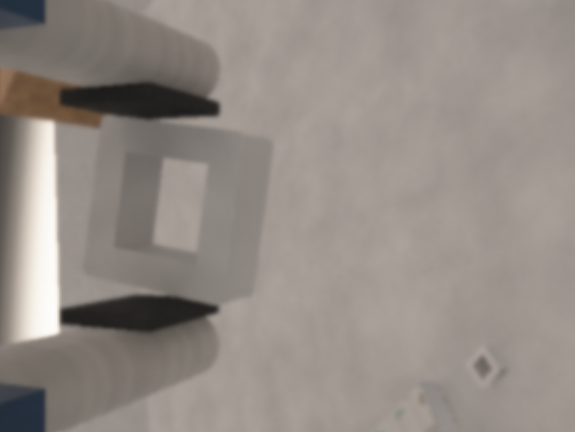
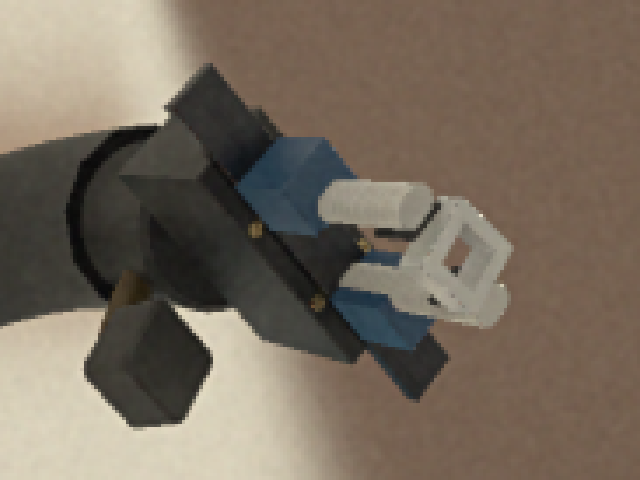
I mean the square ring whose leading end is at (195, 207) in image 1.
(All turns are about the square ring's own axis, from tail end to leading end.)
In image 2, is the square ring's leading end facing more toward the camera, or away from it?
Toward

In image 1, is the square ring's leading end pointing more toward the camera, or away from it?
Away

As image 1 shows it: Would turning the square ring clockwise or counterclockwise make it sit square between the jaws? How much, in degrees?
Counterclockwise, 8 degrees
